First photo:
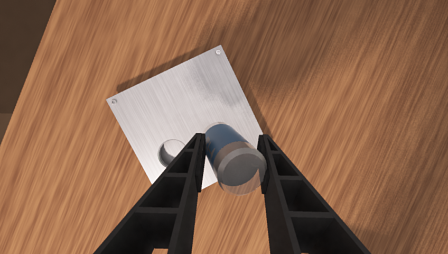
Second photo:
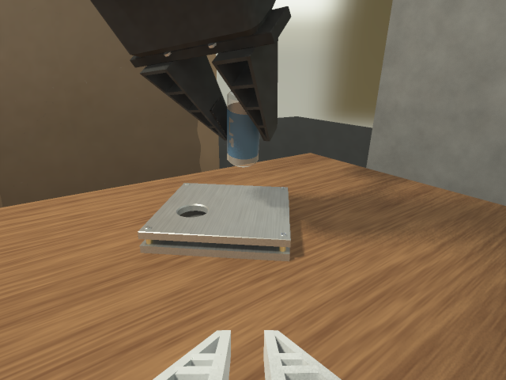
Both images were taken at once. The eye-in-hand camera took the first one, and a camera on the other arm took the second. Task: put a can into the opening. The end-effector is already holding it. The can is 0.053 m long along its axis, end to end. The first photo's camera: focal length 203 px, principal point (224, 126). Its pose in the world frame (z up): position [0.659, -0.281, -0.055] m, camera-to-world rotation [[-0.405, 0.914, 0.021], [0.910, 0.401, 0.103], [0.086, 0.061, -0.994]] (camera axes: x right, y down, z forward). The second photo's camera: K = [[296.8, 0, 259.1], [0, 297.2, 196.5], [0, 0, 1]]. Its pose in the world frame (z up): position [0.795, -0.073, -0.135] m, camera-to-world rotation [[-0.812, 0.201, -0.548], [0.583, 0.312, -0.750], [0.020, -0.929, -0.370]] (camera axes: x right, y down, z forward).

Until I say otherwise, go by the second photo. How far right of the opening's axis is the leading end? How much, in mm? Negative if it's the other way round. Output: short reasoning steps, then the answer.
Leading end at (242, 160), opening at (192, 210)
Gap along the axis ≈ 45.4 mm
Pushed straight in, it lands at (242, 212)
Its miss has a component of 49.7 px right
Scale that way ≈ 1.18 px/mm
Offset = 49.7 / 1.18 = 42.1 mm
So: +42.1
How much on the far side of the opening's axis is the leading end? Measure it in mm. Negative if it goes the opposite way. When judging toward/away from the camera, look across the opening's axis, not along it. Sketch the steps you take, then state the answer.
The second photo: leading end at (242, 160), opening at (192, 210)
The first photo: leading end at (217, 138), opening at (173, 154)
Let g be the gap along the axis, d the offset away from the second photo's camera, and s the offset to the right in the second photo
s ≈ 42.2 mm
In the second photo it looks 36.5 mm out along the axis: 0.91 g + 0.4 d - 0.04 s = 36.5
In the first photo it looks 16.6 mm across the axis (right is positive): -0.98 d + 0.19 s = 16.6
Solving: g = 45.8 mm, d = -8.8 mm
So: -8.8
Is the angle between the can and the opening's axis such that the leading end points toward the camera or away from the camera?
away
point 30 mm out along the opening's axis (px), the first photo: (166, 161)
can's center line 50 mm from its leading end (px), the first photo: (241, 171)
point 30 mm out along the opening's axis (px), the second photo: (190, 177)
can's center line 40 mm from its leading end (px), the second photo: (244, 111)
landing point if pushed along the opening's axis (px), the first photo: (215, 132)
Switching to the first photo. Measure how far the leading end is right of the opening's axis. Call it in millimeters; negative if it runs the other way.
+38.3
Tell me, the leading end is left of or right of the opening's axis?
right
